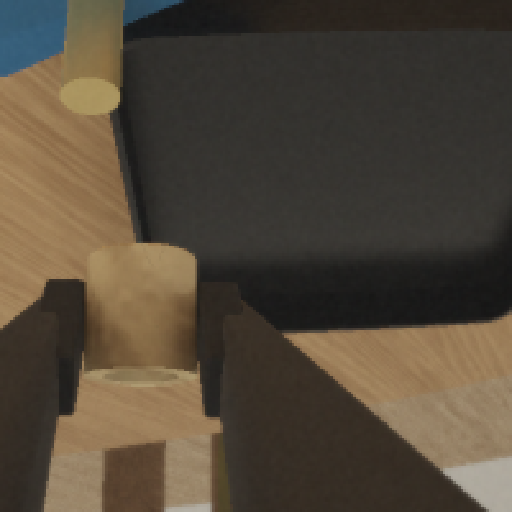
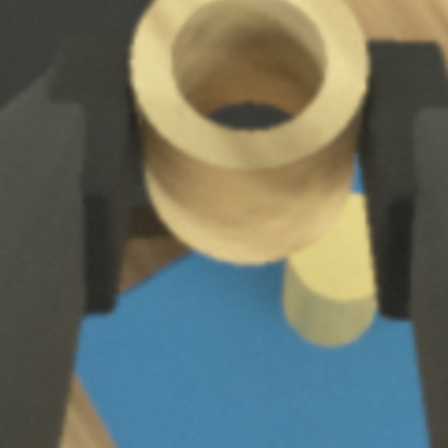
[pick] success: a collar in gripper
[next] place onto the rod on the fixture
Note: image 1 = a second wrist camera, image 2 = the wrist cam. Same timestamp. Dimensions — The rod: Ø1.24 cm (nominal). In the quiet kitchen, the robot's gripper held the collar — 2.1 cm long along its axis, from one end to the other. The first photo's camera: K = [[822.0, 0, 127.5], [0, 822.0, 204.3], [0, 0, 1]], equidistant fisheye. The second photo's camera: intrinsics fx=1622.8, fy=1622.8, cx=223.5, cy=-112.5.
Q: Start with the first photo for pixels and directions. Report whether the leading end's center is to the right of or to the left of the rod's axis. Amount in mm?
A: right, 10.8 mm
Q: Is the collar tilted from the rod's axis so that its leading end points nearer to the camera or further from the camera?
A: nearer
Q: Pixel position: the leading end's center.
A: (141, 259)
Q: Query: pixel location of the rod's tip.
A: (90, 96)
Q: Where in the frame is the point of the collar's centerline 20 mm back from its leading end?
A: (140, 370)
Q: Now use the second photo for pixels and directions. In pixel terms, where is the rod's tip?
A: (343, 245)
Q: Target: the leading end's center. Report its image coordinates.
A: (249, 164)
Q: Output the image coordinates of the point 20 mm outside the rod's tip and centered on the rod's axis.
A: (354, 202)
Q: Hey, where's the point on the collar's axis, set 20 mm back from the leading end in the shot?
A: (249, 66)
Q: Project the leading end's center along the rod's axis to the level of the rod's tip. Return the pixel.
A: (248, 249)
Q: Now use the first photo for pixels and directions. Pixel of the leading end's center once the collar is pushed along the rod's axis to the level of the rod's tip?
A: (143, 95)
